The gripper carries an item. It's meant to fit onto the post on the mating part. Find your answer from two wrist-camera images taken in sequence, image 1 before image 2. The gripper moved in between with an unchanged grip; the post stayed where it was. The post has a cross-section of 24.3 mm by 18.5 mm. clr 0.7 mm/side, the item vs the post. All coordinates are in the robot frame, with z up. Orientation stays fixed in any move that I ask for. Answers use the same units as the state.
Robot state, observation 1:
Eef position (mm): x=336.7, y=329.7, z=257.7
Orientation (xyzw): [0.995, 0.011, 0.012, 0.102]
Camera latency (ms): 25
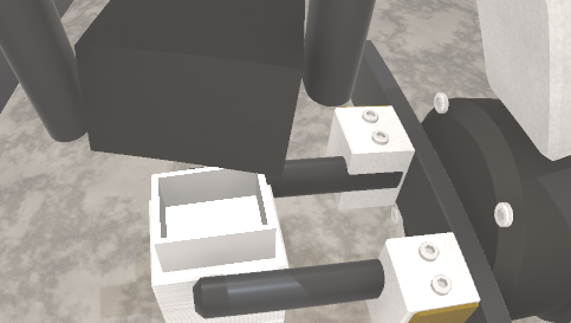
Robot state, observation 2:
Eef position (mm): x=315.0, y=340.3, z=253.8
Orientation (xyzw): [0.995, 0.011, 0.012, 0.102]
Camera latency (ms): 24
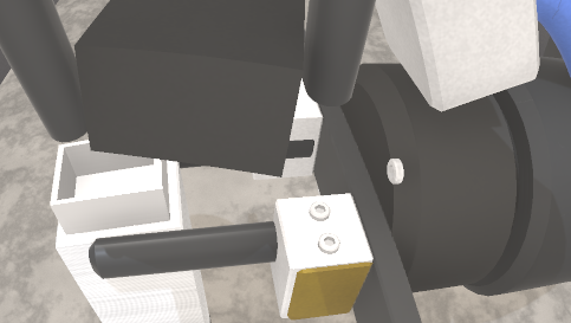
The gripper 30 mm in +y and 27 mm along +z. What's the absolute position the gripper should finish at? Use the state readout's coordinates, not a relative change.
x=315.0, y=370.3, z=280.8
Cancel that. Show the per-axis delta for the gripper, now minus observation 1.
x=-21.7, y=10.6, z=-3.9
